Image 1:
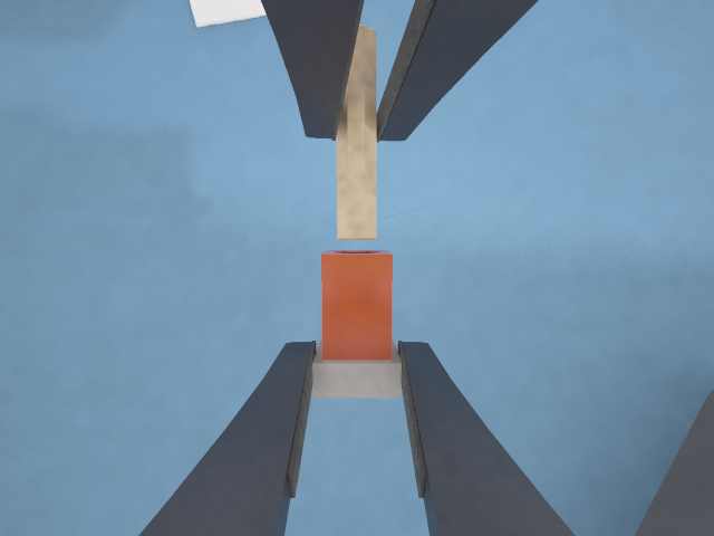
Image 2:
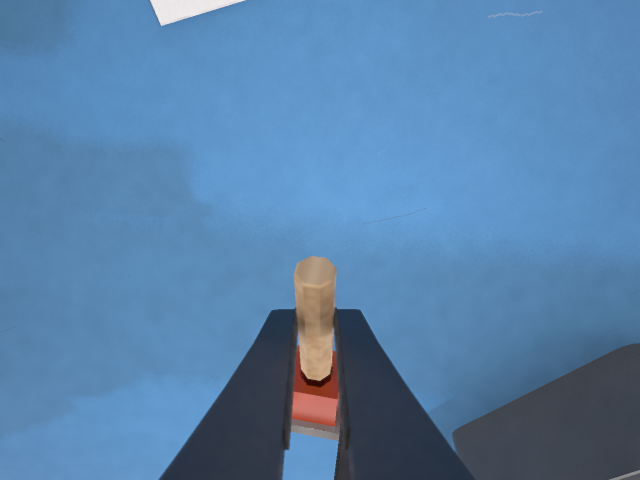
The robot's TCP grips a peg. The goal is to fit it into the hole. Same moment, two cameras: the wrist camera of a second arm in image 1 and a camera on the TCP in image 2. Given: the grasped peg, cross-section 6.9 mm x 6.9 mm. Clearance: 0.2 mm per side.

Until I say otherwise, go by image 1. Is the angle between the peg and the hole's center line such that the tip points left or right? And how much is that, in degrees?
0°
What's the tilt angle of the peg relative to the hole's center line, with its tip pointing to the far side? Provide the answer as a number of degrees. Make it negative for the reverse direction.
0
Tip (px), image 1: [356, 239]
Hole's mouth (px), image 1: [356, 252]
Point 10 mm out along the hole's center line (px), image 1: [356, 195]
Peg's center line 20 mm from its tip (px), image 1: [356, 123]
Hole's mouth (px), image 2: [316, 370]
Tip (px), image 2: [316, 366]
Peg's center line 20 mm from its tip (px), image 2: [316, 319]
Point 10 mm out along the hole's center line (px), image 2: [316, 350]
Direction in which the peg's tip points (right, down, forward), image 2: [0.00, 0.72, 0.70]
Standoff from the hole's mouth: 2 mm
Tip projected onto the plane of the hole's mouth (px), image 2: [316, 370]
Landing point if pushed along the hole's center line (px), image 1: [356, 252]
